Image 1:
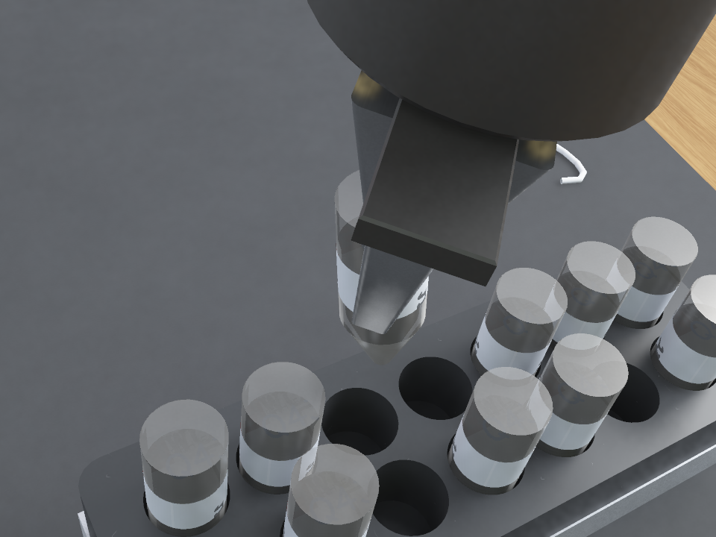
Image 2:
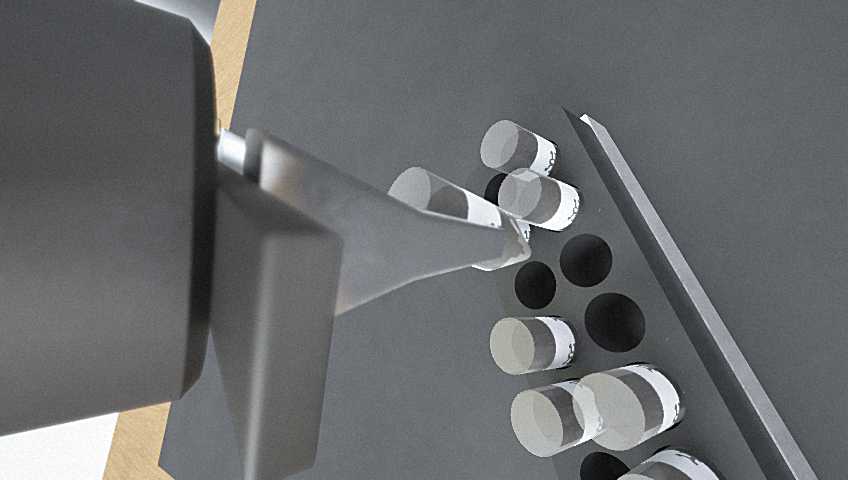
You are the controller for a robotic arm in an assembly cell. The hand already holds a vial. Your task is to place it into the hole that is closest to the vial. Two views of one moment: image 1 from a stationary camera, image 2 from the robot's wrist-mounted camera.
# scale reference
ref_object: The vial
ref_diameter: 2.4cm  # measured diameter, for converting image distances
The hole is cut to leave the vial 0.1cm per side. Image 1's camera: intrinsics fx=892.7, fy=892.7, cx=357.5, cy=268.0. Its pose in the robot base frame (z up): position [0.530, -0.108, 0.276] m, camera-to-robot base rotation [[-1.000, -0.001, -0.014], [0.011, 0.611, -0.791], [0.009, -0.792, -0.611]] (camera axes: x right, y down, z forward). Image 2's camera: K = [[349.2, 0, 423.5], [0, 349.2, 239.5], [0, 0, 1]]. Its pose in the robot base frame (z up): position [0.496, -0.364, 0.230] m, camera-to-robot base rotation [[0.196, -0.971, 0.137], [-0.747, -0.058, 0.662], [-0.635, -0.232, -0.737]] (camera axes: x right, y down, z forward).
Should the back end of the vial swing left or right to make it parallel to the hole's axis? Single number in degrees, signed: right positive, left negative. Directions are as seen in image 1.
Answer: 8
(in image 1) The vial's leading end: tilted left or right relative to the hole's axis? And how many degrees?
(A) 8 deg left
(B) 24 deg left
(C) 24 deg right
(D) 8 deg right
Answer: D
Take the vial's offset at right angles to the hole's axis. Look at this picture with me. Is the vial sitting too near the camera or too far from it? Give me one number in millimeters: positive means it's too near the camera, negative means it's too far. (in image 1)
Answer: +3.3 mm
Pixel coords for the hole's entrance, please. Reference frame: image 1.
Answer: (359, 420)
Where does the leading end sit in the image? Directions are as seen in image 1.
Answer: (381, 356)
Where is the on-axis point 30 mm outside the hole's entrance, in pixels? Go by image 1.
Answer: (372, 369)
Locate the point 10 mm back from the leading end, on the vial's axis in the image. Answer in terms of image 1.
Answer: (381, 335)
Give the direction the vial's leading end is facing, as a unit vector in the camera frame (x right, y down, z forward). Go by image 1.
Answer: [0.01, 0.67, 0.74]
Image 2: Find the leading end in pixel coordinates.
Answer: (524, 253)
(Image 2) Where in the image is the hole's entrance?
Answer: (584, 260)
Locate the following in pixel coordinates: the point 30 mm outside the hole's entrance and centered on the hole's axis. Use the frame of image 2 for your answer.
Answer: (549, 253)
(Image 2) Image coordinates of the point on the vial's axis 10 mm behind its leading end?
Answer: (510, 247)
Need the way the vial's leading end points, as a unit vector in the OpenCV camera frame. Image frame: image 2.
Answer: [0.75, 0.26, 0.60]
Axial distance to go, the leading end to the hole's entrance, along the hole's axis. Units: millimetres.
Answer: 41.9 mm
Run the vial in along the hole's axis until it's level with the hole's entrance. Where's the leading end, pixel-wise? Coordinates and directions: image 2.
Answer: (577, 262)
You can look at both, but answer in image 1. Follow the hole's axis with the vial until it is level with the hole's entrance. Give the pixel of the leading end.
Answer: (363, 430)
